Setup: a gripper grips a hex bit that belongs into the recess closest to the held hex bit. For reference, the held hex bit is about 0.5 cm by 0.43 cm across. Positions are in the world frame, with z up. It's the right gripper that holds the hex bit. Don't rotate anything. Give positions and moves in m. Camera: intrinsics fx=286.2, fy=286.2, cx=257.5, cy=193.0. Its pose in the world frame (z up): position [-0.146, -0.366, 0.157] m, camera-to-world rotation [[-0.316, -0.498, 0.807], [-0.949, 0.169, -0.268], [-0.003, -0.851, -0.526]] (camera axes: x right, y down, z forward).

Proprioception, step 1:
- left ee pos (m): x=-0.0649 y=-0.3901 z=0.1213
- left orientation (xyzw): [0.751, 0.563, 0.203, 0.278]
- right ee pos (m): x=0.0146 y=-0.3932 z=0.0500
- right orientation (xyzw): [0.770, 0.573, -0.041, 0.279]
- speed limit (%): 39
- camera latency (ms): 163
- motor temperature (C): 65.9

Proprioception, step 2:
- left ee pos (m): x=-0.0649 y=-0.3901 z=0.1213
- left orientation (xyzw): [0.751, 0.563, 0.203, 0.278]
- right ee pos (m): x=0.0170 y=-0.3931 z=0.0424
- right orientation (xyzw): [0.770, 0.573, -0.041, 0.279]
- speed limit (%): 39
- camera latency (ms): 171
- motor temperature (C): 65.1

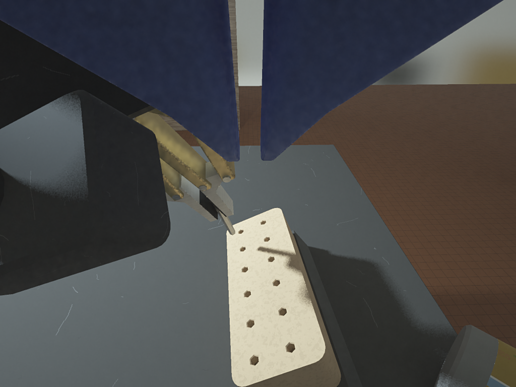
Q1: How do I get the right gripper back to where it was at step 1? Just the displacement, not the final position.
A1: x=-0.0024 y=-0.0001 z=0.0076
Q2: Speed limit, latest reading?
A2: 39%
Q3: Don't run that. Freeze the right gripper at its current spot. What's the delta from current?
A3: x=0.0000 y=0.0000 z=0.0000
